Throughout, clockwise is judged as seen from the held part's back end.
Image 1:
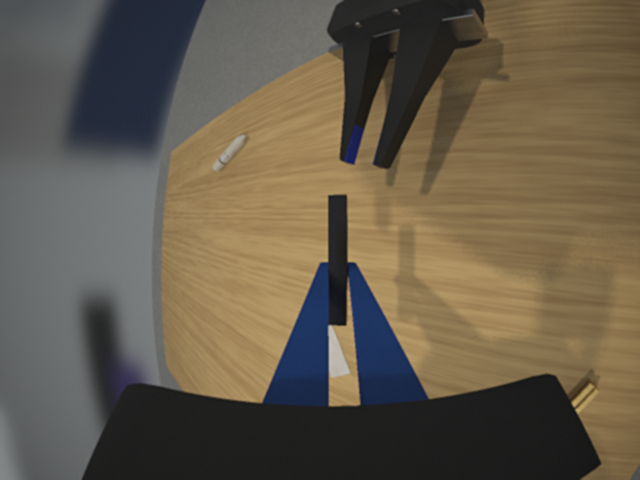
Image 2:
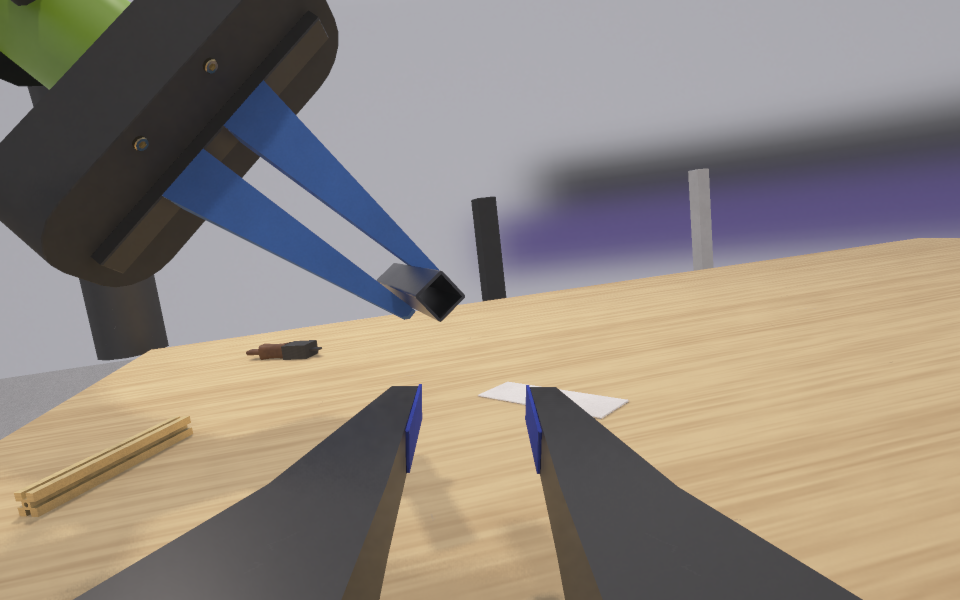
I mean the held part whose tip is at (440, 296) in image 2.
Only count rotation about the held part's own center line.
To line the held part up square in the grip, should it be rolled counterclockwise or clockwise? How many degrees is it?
Clockwise, 7 degrees
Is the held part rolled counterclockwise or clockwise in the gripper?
Counterclockwise
